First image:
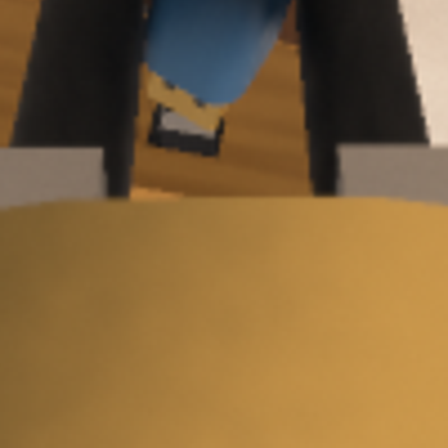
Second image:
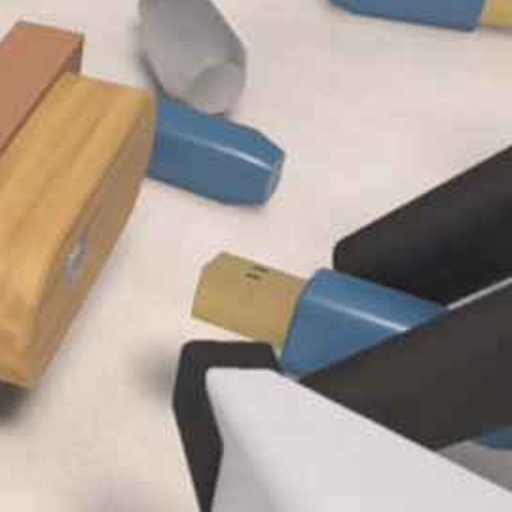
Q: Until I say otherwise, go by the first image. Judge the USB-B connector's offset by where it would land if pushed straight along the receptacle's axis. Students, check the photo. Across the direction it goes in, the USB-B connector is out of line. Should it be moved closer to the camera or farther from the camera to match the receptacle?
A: Farther

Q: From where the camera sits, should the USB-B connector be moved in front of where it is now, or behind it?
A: behind

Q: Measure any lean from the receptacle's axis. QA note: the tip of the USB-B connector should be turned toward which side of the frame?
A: Right

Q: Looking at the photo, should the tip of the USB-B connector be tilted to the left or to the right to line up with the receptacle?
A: To the right.

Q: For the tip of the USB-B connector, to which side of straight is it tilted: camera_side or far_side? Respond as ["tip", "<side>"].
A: ["tip", "far_side"]

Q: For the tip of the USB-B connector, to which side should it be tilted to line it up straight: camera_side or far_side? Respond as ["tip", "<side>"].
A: ["tip", "camera_side"]

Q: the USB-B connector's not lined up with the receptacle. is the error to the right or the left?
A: to the right

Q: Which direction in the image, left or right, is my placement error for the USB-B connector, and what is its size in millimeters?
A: Right, 1.0 mm

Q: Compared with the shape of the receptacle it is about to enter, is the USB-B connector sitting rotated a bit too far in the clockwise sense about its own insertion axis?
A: Yes
